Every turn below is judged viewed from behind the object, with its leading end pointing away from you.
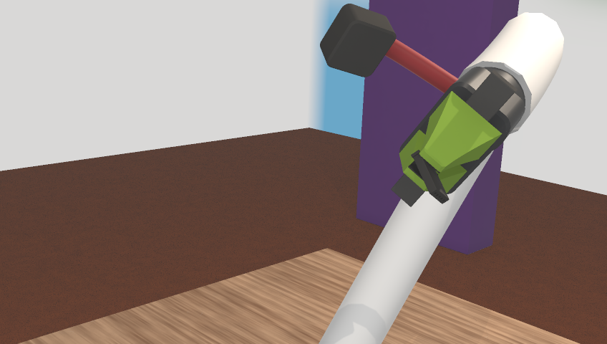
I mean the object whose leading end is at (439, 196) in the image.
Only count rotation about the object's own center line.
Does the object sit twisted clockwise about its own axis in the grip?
No
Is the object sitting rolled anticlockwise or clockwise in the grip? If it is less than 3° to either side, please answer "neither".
Anticlockwise
